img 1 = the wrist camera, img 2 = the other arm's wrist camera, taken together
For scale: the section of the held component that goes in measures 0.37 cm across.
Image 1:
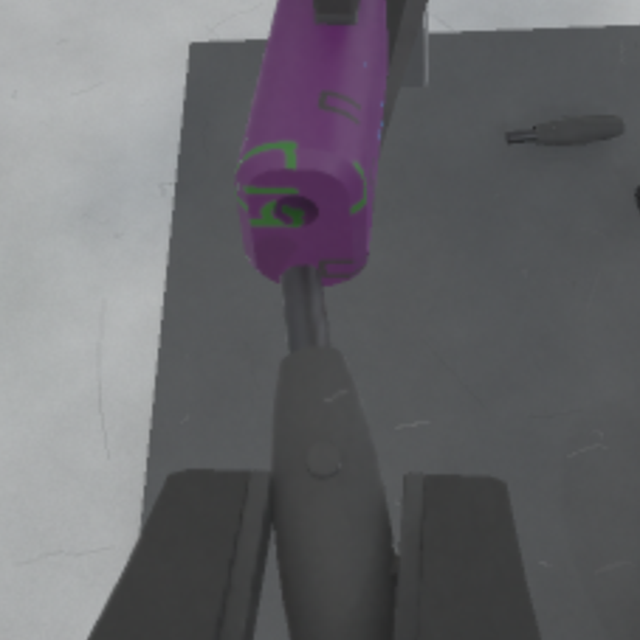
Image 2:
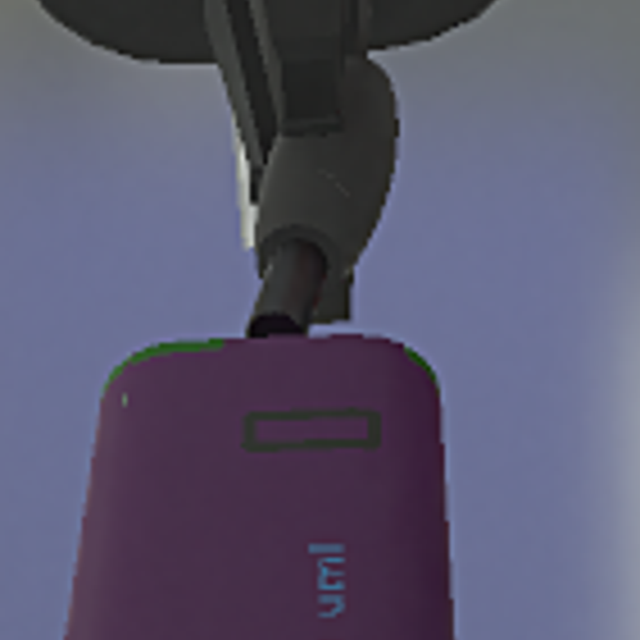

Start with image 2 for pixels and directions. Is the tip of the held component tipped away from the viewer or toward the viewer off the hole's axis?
Toward

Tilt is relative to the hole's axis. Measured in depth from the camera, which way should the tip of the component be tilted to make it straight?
Away from the camera

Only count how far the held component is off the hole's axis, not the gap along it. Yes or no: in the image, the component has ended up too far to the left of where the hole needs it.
No

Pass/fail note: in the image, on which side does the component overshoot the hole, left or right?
Right

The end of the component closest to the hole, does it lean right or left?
It leans left.

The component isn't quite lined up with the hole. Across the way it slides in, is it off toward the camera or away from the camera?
away

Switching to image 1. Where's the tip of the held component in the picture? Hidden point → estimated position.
[300, 275]

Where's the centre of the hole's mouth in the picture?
[296, 211]

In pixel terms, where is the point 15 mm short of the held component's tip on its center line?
[320, 436]

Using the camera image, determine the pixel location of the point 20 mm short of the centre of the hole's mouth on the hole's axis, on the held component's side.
[262, 402]

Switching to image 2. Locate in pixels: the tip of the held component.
[275, 338]

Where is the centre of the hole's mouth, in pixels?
[226, 397]

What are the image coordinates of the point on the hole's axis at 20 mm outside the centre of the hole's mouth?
[243, 167]

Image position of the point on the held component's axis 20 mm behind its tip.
[326, 182]

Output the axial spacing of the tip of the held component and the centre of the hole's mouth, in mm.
5

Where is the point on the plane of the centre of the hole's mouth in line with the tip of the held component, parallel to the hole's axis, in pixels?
[272, 407]

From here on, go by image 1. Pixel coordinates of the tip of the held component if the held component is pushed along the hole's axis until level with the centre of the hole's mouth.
[307, 230]

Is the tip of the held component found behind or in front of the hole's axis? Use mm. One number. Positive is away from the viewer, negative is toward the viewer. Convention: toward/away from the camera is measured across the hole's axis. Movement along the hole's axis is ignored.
2

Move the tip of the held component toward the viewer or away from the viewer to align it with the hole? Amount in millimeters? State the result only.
2 mm toward
